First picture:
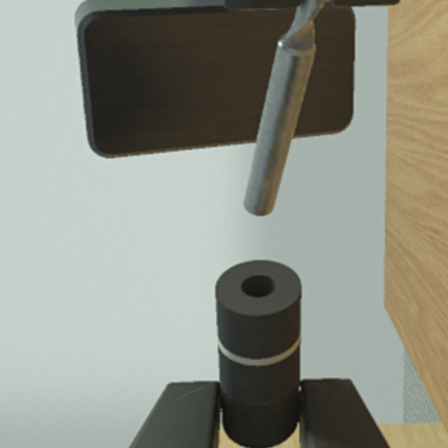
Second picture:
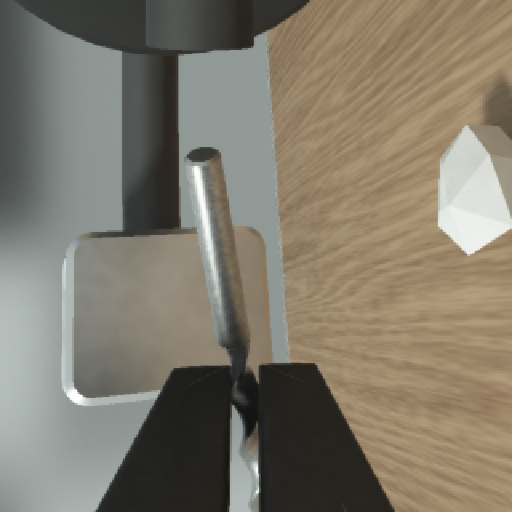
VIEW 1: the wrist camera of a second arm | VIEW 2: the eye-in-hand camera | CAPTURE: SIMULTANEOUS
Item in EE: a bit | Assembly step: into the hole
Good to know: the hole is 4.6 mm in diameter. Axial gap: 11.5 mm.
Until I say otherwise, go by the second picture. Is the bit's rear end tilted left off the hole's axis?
no
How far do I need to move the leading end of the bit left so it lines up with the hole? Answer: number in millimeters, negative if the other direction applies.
0.2
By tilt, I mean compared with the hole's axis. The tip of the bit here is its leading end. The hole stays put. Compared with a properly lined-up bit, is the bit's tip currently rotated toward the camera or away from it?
The tip is rotated 16° toward the camera.
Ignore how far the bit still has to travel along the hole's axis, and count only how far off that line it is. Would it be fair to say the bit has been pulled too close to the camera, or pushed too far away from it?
pulled
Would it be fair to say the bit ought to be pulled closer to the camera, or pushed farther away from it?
pushed
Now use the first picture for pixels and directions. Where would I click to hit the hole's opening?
x=258, y=286
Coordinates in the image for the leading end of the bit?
x=258, y=206
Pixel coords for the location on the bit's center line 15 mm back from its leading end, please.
x=279, y=117
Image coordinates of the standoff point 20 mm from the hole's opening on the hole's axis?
x=256, y=151
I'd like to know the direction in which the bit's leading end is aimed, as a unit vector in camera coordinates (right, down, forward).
[-0.23, 0.74, 0.63]
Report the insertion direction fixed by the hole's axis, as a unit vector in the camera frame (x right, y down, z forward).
[-0.04, 0.90, 0.44]
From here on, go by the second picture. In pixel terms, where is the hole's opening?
x=200, y=45
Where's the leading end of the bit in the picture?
x=202, y=154
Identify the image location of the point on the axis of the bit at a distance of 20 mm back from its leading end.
x=228, y=303
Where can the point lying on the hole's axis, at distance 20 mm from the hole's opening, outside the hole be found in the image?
x=199, y=228
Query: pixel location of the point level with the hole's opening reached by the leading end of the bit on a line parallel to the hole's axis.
x=202, y=46
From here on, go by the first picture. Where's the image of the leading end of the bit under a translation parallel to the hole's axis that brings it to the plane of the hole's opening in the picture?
x=259, y=280
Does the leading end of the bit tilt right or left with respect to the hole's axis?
left
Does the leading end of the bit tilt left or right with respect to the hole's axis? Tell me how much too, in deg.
10° left
